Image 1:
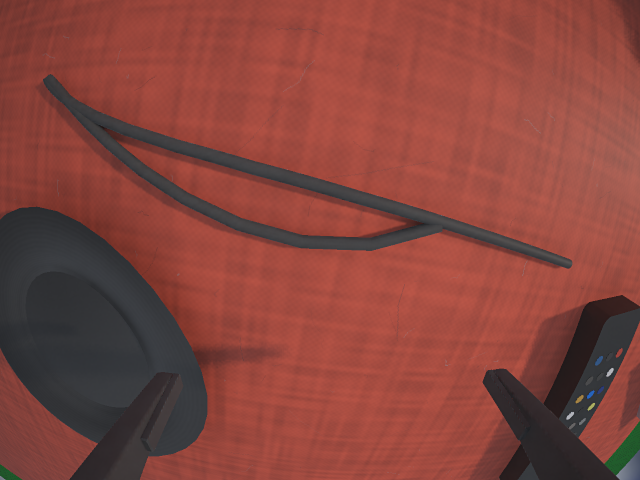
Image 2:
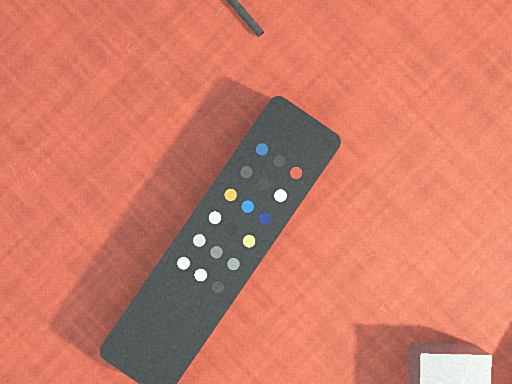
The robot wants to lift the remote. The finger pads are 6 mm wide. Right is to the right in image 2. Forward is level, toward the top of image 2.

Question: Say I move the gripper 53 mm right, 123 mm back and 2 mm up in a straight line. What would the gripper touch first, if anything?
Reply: Nothing
